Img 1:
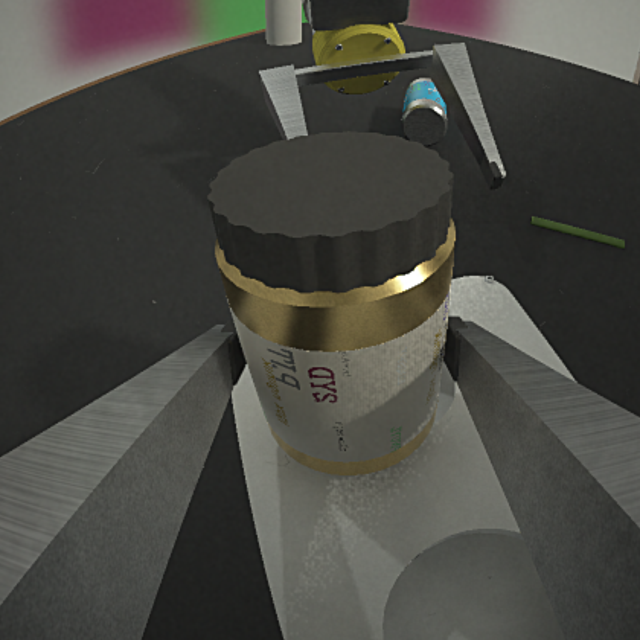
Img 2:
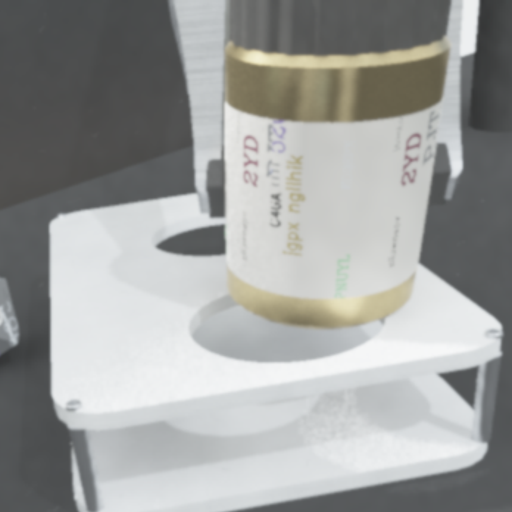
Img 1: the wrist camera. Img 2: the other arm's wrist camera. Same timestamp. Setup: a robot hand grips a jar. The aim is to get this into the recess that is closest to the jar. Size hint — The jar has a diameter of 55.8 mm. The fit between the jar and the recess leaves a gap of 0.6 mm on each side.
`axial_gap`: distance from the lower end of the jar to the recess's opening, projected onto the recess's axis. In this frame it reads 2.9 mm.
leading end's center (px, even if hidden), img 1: [351, 403]
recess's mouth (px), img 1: [378, 371]
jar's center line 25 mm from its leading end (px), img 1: [345, 353]
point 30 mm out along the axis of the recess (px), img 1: [384, 313]
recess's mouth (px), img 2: [284, 319]
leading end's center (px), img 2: [317, 288]
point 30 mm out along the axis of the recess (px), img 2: [281, 217]
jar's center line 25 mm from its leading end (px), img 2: [323, 208]
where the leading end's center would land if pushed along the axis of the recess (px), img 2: [317, 296]
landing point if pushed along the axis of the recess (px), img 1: [350, 408]
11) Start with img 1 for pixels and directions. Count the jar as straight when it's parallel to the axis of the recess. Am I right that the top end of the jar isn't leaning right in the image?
Yes
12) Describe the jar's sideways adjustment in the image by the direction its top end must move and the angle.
Right, 4.4°
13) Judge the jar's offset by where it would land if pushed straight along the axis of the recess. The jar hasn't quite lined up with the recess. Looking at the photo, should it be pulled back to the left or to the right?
It should be pulled back to the right.
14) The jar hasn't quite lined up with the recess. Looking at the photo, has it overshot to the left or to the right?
It has overshot to the left.
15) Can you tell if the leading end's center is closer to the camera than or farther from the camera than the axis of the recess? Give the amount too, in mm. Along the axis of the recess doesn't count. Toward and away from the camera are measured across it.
16.3 mm closer
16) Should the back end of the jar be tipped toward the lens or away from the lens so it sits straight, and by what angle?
Toward the lens, 4.2°
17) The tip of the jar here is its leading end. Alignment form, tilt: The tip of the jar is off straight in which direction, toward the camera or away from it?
The tip is off straight by 4.2° toward the camera.
